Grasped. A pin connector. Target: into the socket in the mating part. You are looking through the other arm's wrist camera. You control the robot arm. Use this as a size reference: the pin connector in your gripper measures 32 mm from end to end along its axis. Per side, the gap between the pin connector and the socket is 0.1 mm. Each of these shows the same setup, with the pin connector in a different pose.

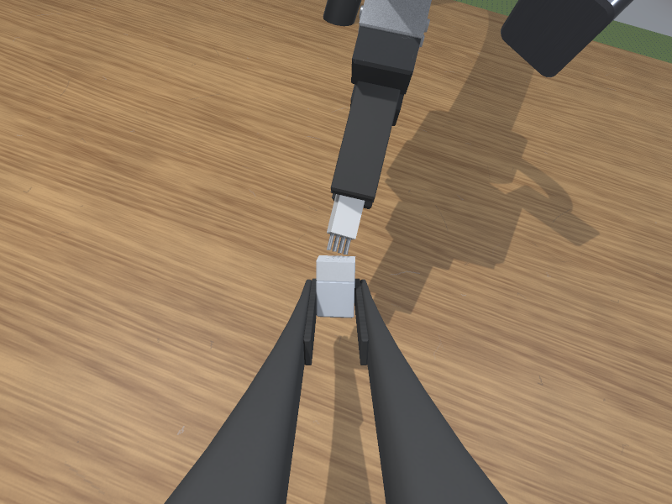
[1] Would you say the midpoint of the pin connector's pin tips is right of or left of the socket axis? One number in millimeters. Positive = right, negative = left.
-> 0

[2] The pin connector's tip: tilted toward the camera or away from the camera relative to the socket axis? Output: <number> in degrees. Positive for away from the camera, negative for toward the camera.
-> -17

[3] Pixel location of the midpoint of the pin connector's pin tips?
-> (336, 252)

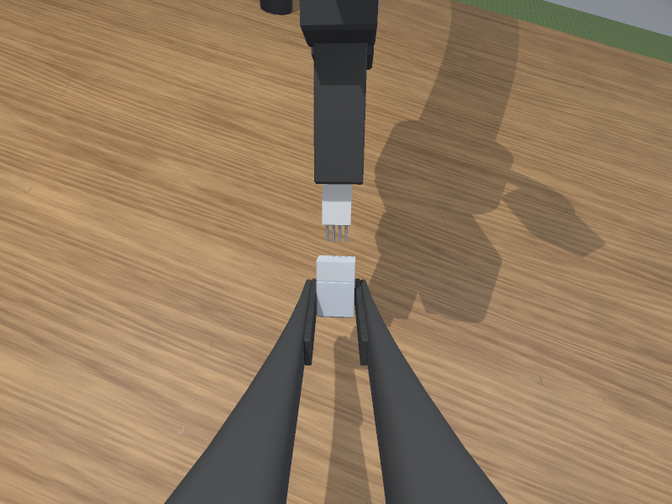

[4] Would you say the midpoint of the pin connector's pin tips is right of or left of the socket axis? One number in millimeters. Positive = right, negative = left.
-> 0

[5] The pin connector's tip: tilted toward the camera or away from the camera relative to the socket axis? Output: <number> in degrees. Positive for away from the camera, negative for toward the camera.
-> 0

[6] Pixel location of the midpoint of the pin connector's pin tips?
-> (336, 241)

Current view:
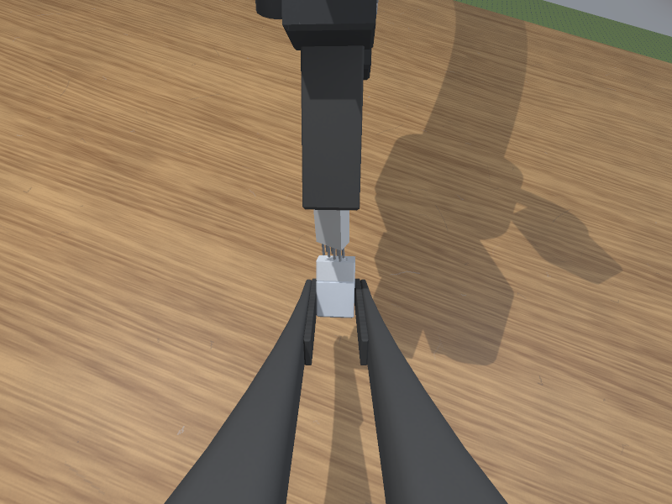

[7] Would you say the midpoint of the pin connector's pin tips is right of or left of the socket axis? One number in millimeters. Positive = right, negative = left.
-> -1

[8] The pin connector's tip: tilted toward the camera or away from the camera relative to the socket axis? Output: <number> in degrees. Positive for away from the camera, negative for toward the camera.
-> 27

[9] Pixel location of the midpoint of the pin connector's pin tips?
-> (333, 256)

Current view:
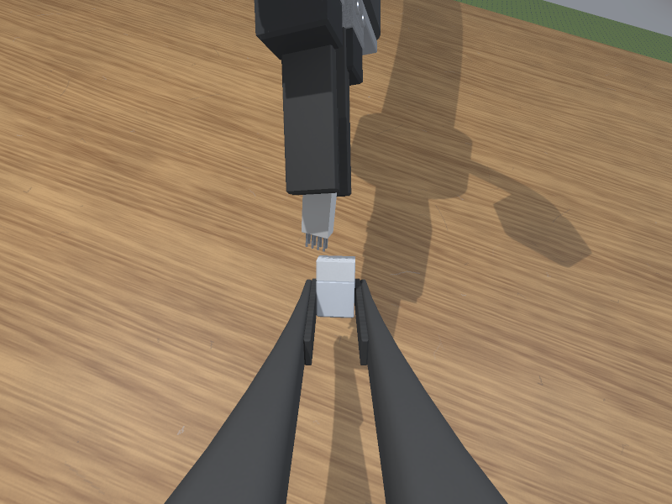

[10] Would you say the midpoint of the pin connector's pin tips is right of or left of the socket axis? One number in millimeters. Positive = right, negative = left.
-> -8

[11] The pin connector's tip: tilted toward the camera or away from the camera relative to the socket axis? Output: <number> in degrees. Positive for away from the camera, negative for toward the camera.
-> 19

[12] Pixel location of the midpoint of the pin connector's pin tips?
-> (316, 247)

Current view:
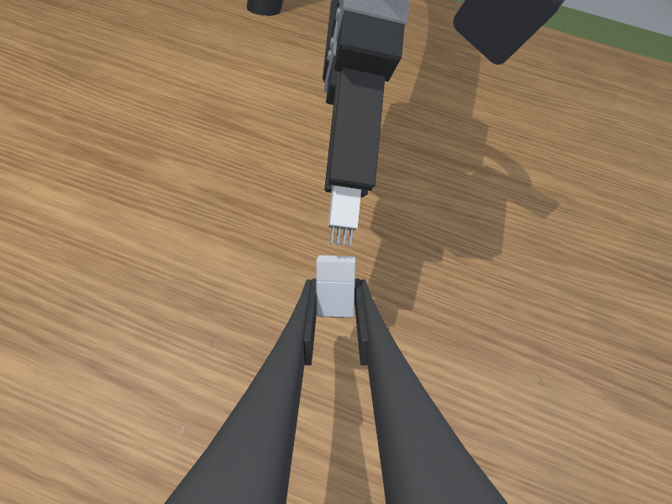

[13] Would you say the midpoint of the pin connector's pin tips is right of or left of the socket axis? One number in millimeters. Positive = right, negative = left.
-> 2

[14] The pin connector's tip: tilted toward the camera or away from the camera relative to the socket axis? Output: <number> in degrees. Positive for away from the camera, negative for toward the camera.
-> -19

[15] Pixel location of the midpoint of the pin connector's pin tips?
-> (340, 245)

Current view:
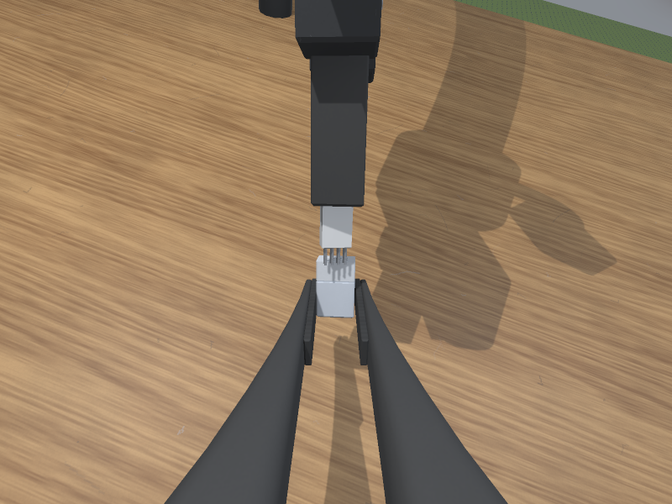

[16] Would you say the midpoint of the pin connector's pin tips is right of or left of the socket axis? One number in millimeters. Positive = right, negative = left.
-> -1

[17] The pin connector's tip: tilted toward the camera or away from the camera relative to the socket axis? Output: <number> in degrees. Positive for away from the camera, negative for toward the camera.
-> 1

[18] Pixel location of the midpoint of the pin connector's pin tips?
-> (334, 263)

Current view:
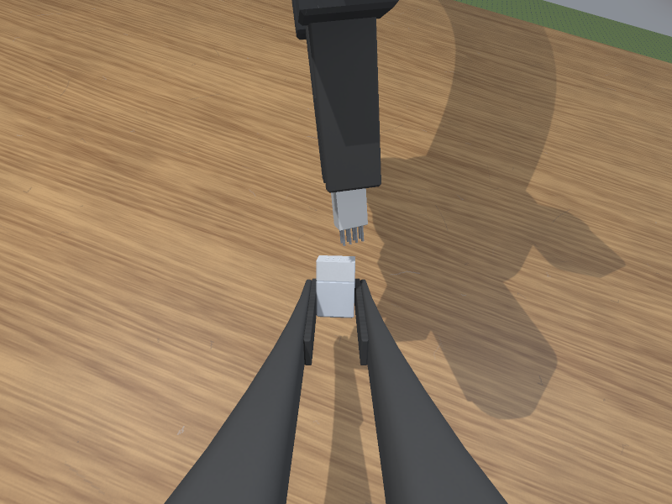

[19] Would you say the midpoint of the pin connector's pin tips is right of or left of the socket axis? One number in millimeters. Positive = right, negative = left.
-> 6

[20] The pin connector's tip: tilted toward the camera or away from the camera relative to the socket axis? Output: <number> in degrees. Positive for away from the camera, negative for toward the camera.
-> 14

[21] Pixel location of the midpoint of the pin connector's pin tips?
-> (352, 241)

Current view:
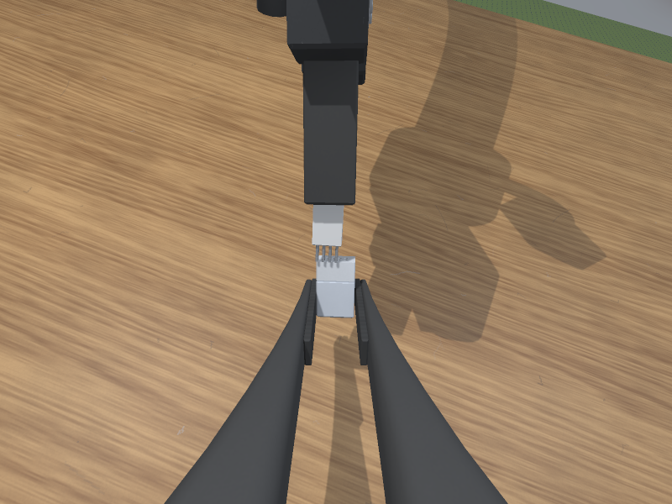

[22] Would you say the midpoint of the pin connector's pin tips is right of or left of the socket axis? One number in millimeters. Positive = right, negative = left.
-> -4

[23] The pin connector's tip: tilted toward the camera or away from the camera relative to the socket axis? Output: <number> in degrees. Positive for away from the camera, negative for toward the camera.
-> 1

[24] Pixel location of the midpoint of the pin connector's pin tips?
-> (326, 261)
